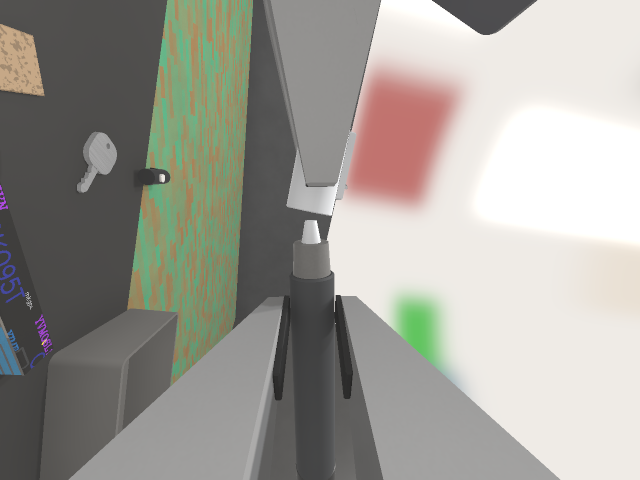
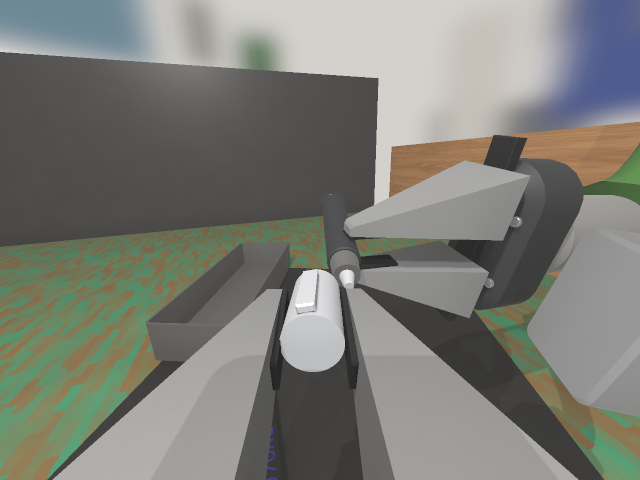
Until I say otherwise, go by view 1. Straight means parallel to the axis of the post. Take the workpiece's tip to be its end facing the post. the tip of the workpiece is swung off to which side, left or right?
left
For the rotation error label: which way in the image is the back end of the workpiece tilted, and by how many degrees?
Right, 13°
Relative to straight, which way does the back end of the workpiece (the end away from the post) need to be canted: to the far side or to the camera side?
Camera side
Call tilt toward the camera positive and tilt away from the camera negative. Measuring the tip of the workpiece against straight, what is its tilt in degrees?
+4°
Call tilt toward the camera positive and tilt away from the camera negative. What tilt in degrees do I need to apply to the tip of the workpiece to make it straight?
-4°
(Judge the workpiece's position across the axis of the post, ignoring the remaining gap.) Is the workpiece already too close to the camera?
No
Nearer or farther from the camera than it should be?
farther
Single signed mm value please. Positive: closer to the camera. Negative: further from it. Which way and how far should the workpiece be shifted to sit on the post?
11.7
